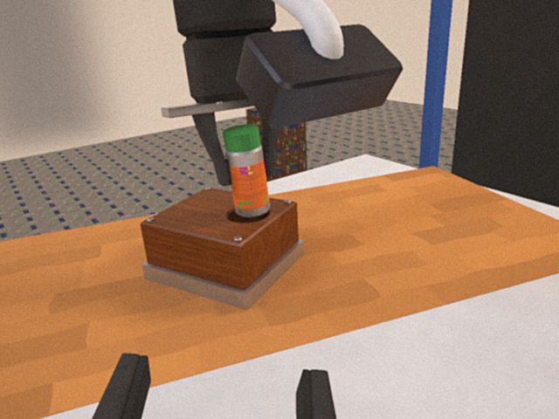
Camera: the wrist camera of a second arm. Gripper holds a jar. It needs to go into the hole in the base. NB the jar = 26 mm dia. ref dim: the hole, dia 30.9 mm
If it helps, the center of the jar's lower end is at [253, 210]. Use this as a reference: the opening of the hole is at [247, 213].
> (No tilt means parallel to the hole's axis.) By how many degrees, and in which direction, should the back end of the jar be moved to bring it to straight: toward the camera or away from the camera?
4°, away from the camera

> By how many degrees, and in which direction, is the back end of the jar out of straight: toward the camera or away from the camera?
4°, toward the camera

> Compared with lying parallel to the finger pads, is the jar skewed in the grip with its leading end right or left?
right

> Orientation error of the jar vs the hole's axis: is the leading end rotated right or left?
right

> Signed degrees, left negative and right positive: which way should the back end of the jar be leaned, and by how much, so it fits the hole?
+4°

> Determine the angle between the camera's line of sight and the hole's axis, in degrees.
67°

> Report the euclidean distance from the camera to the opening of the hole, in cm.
33.5 cm

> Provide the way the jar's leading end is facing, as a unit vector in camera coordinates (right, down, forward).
[0.11, 0.88, 0.46]

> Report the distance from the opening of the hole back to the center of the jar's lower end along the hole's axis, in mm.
1.2 mm

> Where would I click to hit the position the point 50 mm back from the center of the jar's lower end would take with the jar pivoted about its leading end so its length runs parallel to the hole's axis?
[247, 145]

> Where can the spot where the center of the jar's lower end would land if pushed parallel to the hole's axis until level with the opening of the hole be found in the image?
[253, 212]
